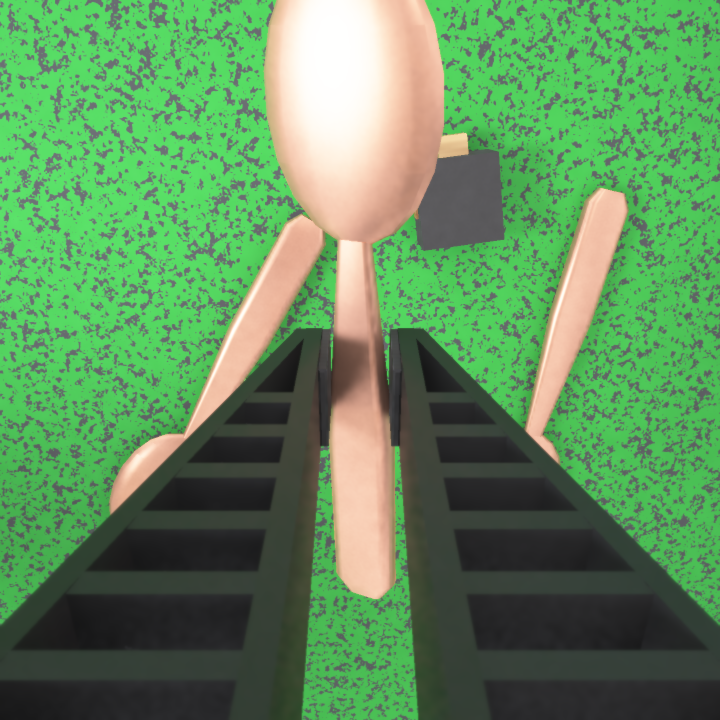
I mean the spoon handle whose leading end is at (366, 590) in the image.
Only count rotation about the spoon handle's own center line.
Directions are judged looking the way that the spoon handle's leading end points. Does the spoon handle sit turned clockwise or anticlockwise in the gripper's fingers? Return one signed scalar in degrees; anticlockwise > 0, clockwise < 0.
-24
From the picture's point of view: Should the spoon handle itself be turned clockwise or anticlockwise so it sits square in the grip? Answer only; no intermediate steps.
anticlockwise
